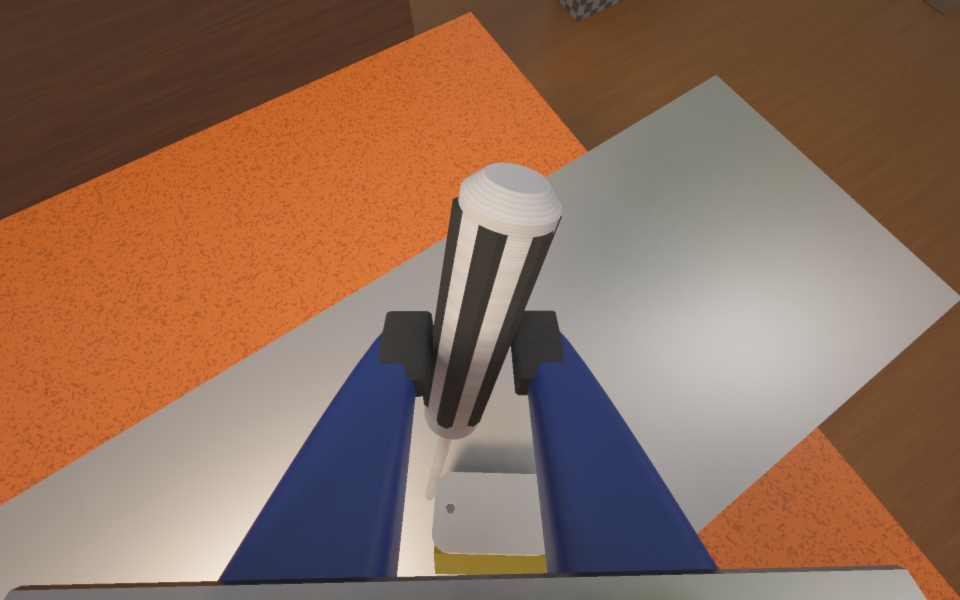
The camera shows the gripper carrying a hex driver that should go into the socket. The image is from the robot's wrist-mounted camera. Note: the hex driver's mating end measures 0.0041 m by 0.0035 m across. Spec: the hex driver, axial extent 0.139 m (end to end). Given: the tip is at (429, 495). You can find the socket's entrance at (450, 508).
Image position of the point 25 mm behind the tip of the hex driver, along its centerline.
(435, 473)
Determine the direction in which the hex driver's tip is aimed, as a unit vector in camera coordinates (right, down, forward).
[-0.19, 0.71, 0.67]
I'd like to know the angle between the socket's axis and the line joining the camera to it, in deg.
8
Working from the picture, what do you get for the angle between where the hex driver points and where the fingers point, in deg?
95
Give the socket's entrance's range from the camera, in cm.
21.2 cm
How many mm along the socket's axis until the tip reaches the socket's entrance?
Can't tell exactly from nearly end-on: roughly 33 to 55 mm. A side view would help.
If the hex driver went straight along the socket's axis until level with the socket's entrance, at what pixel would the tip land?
(438, 510)
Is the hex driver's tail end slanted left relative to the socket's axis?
No
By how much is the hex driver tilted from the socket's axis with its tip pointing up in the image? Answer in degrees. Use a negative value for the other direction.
-9
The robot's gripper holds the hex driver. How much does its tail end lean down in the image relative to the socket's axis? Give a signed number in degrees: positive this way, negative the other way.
-9
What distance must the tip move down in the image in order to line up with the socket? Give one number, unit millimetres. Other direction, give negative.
-1.0
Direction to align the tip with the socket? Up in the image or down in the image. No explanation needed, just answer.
Up
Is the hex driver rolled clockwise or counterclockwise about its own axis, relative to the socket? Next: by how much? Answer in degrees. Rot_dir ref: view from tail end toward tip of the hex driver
Unclear from this view: probably between 10° clockwise and 20° counterclockwise. I'd look again from closer, or from another side.
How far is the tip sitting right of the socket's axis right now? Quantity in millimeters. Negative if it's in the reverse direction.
-6.2
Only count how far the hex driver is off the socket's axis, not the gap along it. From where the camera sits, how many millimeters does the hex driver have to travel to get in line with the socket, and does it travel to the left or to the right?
6.2 mm, to the right
